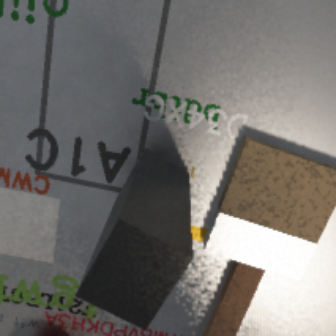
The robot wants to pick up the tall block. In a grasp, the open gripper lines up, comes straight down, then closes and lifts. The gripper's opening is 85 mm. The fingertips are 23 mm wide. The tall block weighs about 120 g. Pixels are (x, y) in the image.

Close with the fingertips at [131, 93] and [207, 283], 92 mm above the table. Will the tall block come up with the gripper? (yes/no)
no
